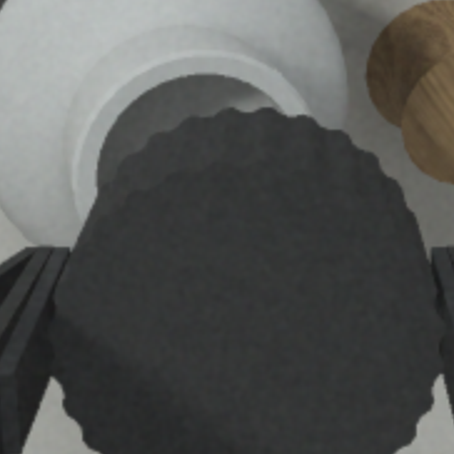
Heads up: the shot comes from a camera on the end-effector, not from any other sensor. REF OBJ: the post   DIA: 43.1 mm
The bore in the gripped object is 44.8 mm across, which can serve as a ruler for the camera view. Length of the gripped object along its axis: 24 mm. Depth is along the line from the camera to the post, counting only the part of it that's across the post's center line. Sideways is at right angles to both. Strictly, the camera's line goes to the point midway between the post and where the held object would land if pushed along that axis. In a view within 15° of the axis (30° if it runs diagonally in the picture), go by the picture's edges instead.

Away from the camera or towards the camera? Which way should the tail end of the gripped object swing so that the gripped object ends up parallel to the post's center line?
away
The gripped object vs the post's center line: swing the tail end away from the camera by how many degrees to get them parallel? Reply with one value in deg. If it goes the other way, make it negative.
8
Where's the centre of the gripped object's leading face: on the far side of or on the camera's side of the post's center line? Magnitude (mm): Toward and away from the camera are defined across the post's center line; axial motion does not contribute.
far side, 1.1 mm
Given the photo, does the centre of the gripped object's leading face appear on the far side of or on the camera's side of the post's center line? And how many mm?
far side, 1.1 mm
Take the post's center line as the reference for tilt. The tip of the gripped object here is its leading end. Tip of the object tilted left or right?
Right
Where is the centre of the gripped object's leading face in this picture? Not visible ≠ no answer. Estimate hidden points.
(252, 273)
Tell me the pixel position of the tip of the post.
(201, 174)
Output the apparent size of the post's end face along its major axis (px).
245 px
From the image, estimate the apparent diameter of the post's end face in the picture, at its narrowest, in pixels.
225 px
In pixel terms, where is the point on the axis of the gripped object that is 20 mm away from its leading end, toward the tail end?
(247, 336)
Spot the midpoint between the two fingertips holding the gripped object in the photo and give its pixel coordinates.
(250, 282)
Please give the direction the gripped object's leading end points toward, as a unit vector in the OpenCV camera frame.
[0.00, -0.31, 0.95]
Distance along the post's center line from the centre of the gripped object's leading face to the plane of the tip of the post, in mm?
38.3 mm
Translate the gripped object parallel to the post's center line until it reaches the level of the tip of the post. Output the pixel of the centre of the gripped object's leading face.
(201, 181)
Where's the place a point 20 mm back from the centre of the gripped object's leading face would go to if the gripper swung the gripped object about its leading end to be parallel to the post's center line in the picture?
(287, 337)
